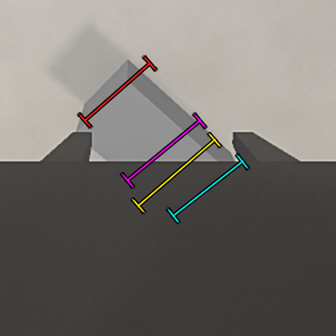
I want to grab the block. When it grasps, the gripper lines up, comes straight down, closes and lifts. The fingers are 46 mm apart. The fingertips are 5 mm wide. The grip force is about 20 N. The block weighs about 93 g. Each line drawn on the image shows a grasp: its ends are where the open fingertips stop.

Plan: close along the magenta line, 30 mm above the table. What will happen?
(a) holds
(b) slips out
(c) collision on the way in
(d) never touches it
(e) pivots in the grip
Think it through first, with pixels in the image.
Open fingertips: [127, 180] and [199, 120]
Way in: clear.
The fingers overlap it by 8 mm from their tips.
Width at the pads: 34 mm
Once gripped, the pads press on it head-on.
Weight: about 93 g
Center of mass: [161, 144], 2 mm horizontally from the middle of where it's gripped
The pads can hold that.
Answer: a
